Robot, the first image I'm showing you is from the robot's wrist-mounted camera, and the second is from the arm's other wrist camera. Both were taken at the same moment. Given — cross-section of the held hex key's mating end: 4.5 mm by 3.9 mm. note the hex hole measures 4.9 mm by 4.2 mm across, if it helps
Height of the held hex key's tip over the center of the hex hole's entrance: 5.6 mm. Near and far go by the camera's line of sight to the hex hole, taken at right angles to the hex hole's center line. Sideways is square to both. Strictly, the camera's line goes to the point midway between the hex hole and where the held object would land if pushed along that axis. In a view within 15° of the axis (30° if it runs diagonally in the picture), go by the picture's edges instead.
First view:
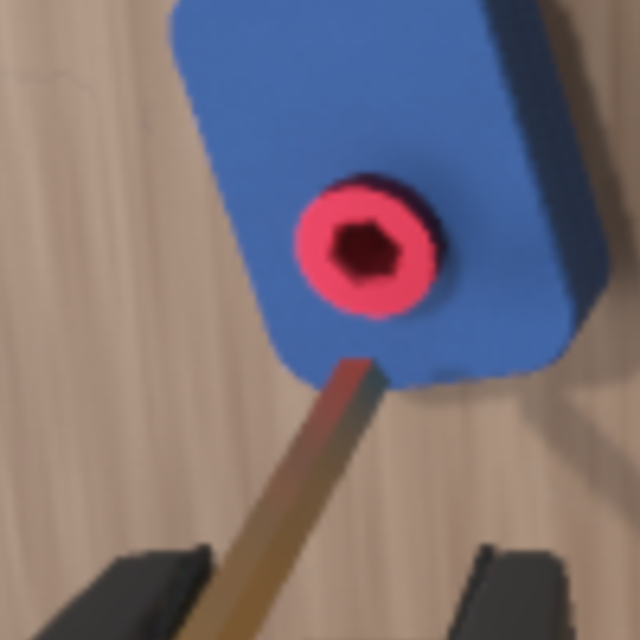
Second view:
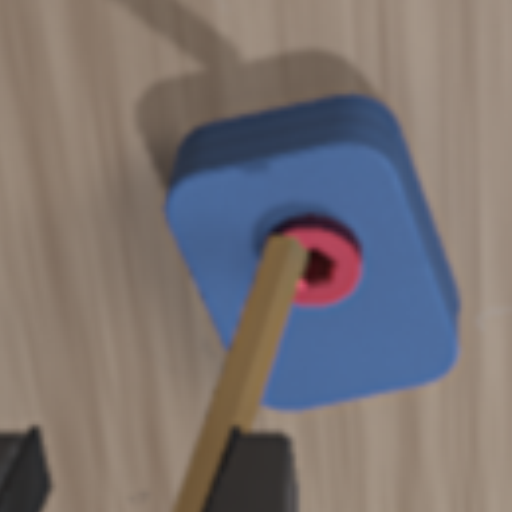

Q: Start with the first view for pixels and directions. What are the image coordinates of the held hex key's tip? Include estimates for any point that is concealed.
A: (360, 381)

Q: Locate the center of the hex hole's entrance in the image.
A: (364, 253)

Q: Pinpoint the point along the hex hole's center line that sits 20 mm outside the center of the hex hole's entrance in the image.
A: (246, 393)

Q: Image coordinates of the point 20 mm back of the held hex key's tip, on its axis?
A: (281, 522)

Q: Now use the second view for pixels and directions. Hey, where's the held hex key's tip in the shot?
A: (286, 249)

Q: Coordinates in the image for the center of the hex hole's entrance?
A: (310, 268)

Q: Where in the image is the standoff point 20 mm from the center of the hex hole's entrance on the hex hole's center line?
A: (292, 408)

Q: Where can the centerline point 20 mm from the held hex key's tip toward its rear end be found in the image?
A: (234, 405)

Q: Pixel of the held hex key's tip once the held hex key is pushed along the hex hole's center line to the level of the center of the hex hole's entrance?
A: (291, 213)

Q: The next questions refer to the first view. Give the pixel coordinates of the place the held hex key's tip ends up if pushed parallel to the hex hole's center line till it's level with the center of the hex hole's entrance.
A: (389, 343)

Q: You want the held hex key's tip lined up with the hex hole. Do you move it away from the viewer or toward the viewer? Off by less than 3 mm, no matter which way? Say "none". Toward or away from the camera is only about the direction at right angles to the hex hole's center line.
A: Toward

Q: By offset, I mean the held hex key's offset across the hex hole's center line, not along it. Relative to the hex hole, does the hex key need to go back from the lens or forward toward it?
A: Forward toward the lens, 4.9 mm.

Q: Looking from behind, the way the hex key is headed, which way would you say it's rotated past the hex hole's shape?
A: Clockwise.

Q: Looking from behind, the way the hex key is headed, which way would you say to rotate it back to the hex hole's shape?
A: Counterclockwise.

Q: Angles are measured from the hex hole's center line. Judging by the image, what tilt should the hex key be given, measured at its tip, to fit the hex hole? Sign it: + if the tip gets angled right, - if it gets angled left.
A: 4°

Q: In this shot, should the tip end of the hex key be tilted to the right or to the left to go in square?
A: It should be tilted to the right.

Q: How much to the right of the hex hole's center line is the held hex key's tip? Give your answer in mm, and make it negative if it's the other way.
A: +5.3

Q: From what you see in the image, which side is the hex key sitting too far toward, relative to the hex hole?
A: The right

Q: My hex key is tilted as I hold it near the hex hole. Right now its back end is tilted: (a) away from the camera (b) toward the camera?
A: b

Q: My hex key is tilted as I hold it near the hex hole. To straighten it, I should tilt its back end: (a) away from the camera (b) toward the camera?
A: a
